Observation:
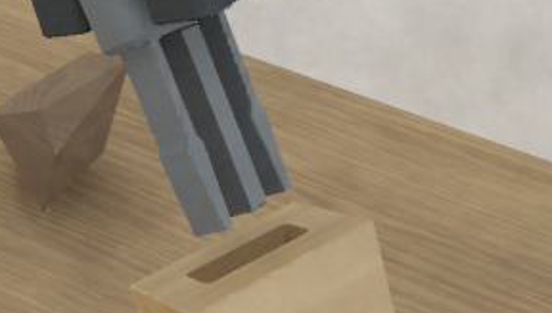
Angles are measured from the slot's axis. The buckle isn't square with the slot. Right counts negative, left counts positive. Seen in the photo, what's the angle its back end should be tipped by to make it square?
-5°
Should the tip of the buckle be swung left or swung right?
It should be swung left.
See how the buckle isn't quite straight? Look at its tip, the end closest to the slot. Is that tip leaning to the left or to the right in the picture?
Right
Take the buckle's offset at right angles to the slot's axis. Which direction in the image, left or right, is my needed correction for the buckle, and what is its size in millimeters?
Left, 1.3 mm
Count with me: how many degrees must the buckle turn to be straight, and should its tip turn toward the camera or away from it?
9 degrees, away from the camera.
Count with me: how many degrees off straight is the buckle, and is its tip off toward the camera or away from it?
9 degrees, toward the camera.
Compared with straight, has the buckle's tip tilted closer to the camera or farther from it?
Closer to the camera.
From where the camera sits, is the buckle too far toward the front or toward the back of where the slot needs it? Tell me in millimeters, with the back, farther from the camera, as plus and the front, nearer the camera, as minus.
+2.2 mm
